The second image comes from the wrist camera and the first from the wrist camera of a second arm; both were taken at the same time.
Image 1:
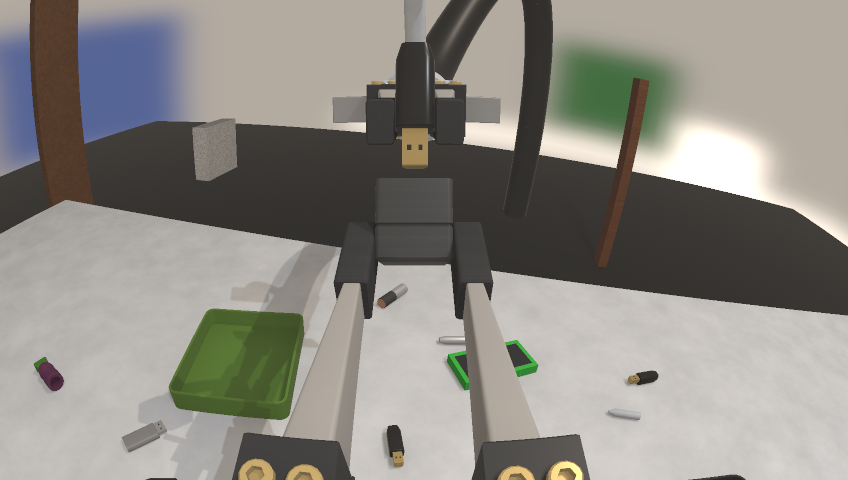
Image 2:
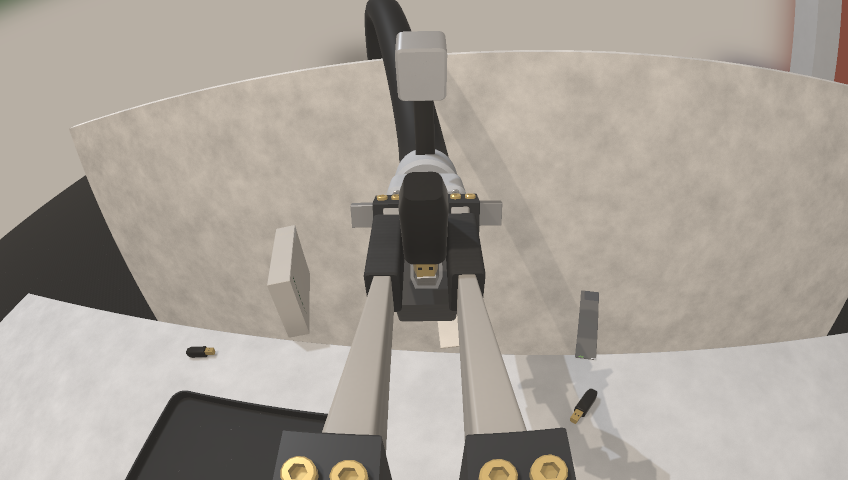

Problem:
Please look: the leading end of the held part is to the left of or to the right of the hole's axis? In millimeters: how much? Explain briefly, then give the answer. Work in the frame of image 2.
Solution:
Tip at [425, 267], hole at [426, 274]
Gap along the axis ≈ 6.4 mm
Pushed straight in, it lands at [425, 273]
Its miss has a component of 0.5 px to the left
Scale that way ≈ 2.92 px/mm
Offset = 0.5 / 2.92 = 0.2 mm
Answer: 0.2 mm left

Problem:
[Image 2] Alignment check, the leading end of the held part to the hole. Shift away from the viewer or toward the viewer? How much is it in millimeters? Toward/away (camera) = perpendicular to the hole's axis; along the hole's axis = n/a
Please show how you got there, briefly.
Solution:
Image 2: tip at [425, 267], hole at [426, 274]
Image 1: tip at [414, 167], hole at [414, 186]
Let g be the gap along the axis, d the offset away from image 2's camera, and s the offset to the right in image 2
s ≈ -0.2 mm
In image 2 it looks 2.4 mm out along the axis: 0.35 g + 0.94 d = 2.4
In image 1 it looks 6.2 mm out along the axis: 0.97 g + 0.24 d = 6.2
Solving: g = 6.3 mm, d = 0.2 mm
Answer: 0.2 mm toward

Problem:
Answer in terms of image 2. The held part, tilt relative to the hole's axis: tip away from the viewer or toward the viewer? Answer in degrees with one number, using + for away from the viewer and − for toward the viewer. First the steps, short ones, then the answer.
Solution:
If it were straight, the held part would be seen about 21° from end-on
It's seen about 29° from end-on
Its rear end leans 29 - 21 = 8° away from the viewer, so its tip points toward the viewer
Answer: -8
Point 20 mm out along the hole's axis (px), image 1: [414, 127]
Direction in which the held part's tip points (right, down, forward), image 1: [0.00, 1.00, 0.00]
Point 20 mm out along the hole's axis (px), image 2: [425, 250]
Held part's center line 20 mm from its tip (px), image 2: [424, 233]
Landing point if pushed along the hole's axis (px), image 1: [414, 186]
